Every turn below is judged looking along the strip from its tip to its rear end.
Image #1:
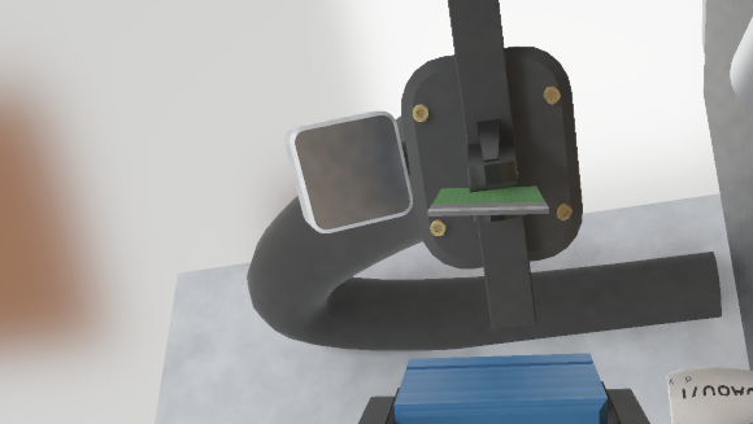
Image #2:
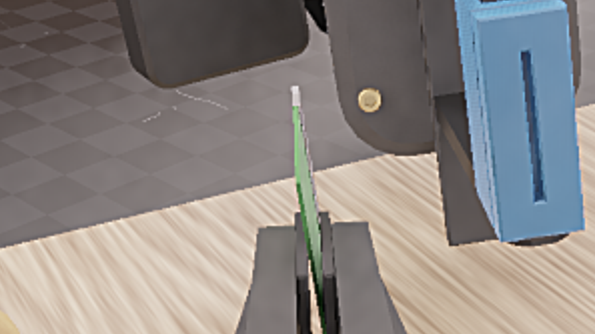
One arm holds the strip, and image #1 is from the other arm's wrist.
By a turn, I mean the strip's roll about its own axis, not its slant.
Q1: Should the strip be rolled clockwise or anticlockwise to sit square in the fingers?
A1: anticlockwise

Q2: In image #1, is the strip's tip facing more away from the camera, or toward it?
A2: toward
